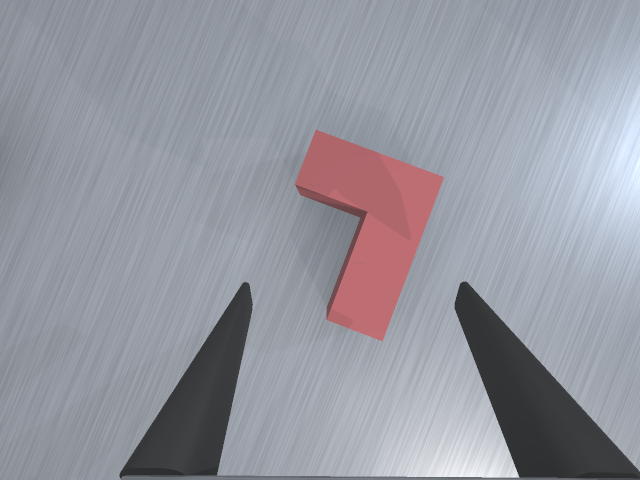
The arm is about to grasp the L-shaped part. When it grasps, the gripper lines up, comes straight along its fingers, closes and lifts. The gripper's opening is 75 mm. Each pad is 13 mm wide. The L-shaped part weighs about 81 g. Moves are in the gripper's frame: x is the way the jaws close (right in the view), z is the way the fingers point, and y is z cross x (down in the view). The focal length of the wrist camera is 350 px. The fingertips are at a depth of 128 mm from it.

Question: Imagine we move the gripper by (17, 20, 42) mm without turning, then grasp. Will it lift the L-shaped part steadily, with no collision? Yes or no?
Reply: Yes

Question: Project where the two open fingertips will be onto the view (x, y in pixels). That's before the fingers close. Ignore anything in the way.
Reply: (304, 266) and (456, 266)

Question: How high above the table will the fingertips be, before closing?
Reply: 10 mm

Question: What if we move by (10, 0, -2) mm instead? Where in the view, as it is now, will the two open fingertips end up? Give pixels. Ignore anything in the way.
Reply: (277, 298) and (486, 298)

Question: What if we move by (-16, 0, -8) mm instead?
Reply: (201, 310) and (417, 309)

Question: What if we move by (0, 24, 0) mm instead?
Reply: (258, 339) and (444, 339)

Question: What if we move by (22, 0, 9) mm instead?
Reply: (312, 277) and (507, 277)

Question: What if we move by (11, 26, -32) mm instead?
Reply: (277, 419) and (505, 420)

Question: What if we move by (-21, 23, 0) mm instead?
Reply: (205, 336) and (391, 336)
